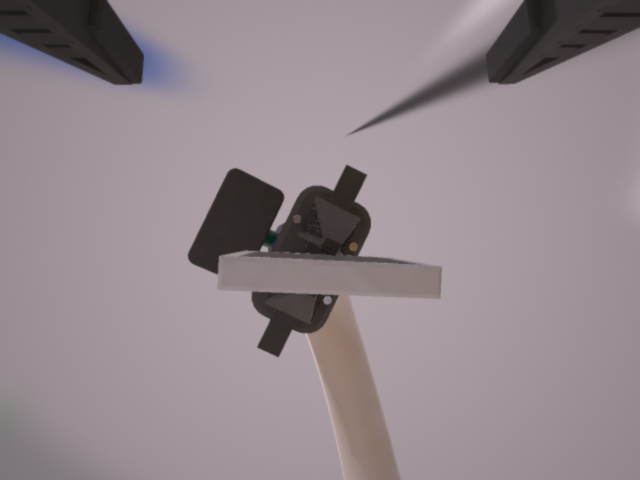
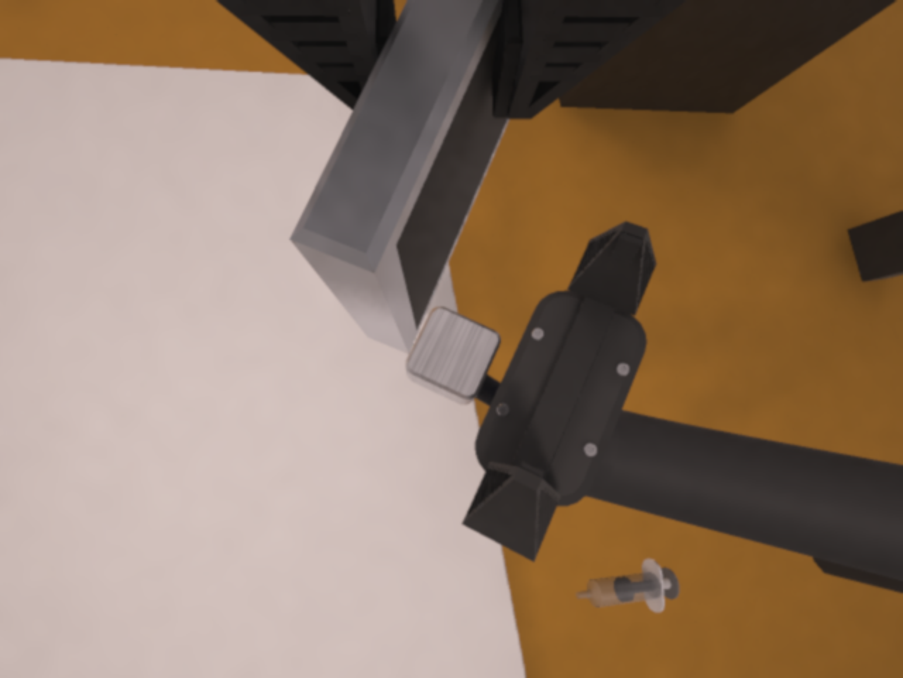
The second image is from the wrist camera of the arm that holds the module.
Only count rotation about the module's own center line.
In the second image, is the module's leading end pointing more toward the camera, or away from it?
Away
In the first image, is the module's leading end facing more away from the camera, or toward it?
Toward
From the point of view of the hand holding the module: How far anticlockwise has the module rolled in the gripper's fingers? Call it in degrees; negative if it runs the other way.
-23
